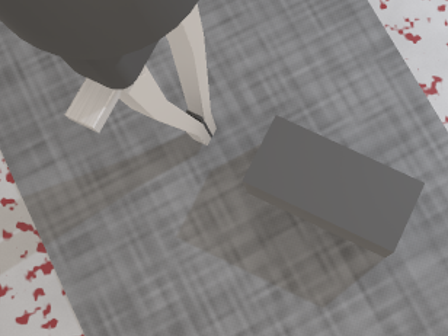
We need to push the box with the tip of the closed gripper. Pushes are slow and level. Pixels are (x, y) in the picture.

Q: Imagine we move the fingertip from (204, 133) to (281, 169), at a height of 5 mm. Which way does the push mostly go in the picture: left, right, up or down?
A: right

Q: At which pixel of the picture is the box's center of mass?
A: (332, 188)

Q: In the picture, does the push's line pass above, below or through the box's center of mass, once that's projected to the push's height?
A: Through it

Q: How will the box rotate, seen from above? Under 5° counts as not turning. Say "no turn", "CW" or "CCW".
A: no turn
